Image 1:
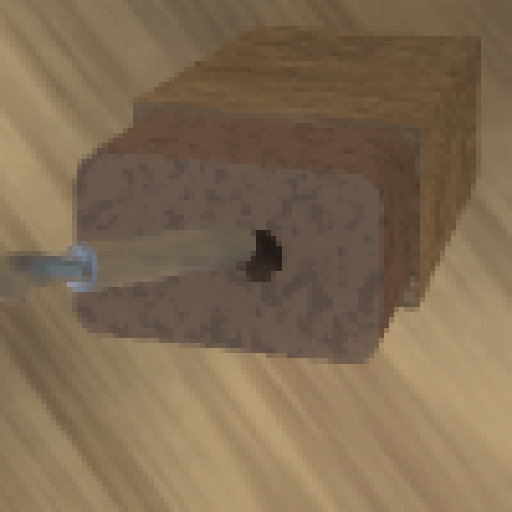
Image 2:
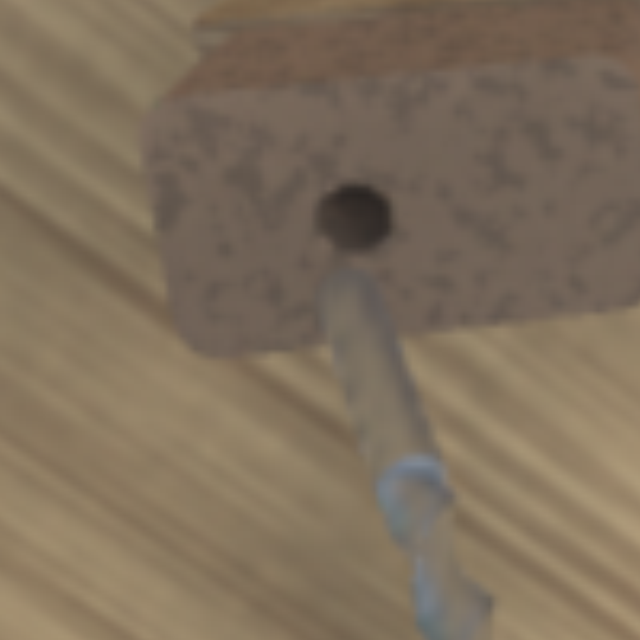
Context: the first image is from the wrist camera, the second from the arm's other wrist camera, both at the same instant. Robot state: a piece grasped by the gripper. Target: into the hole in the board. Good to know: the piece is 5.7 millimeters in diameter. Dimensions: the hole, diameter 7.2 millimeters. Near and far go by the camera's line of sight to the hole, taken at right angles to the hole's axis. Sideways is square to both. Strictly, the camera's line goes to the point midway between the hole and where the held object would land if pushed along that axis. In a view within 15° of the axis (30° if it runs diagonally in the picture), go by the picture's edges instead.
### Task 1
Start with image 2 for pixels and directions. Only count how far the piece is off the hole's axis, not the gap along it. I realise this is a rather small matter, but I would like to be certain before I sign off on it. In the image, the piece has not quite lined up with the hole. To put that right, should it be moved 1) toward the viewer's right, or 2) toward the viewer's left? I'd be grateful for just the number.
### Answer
2
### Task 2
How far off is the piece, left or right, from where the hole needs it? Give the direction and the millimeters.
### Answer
3 mm right
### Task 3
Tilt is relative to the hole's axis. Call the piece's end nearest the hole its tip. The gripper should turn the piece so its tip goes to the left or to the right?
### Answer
So the tip goes to the right.
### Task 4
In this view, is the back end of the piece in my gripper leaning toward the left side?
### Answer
No
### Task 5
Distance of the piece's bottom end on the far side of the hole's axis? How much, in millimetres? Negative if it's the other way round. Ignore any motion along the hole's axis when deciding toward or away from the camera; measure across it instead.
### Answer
4
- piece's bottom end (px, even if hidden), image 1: [241, 242]
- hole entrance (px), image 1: [258, 255]
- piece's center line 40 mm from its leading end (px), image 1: [39, 273]
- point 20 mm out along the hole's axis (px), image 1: [214, 307]
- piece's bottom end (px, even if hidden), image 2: [346, 291]
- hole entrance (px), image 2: [354, 219]
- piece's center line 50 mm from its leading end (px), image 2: [456, 611]
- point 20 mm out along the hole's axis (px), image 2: [306, 296]
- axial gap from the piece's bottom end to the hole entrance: 8 mm
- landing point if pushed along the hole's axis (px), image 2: [363, 261]
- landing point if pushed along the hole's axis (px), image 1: [258, 224]
